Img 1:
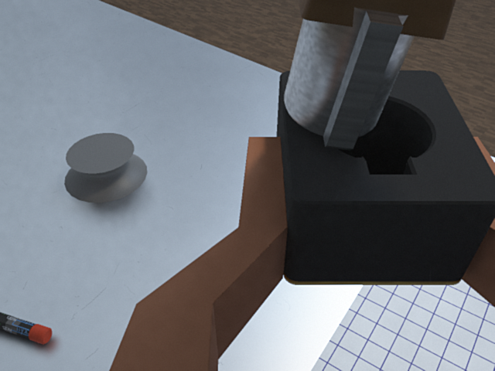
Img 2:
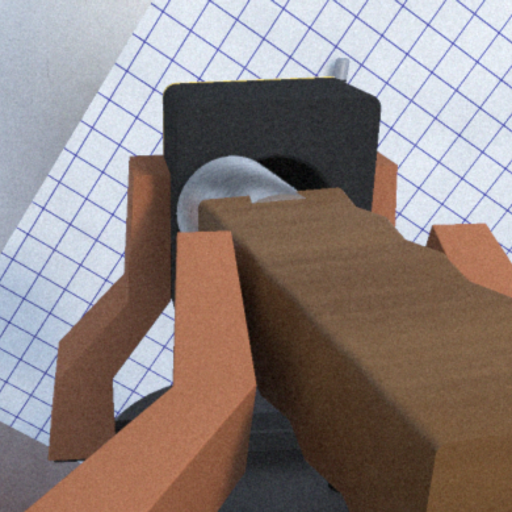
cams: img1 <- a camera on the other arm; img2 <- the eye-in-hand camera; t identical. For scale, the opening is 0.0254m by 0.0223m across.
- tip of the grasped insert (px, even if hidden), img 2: (226, 207)
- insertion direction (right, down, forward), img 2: [-0.05, -0.40, 0.91]
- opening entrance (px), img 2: (274, 216)
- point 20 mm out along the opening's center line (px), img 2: (300, 251)
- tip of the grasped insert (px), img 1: (329, 109)
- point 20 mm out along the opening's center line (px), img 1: (398, 32)
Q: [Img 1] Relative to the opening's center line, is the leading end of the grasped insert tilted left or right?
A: left
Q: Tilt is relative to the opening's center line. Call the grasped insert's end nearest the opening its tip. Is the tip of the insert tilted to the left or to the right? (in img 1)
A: The tip is tilted to the left.
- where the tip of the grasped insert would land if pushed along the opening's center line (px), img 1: (328, 117)
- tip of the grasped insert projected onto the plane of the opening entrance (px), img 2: (225, 204)
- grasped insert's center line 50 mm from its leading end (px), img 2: (345, 321)
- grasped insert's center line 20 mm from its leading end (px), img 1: (361, 17)
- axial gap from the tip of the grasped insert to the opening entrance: 1.9 mm
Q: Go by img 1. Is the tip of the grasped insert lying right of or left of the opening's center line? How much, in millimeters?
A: left, 9.8 mm
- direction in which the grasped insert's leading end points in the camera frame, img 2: [-0.20, -0.41, 0.89]
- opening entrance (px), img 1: (376, 125)
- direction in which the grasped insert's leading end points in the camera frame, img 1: [-0.15, 0.69, 0.71]
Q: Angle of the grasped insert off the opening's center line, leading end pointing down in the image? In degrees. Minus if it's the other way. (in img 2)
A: -1
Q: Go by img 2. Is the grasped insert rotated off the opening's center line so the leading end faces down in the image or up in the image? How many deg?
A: up, 1°
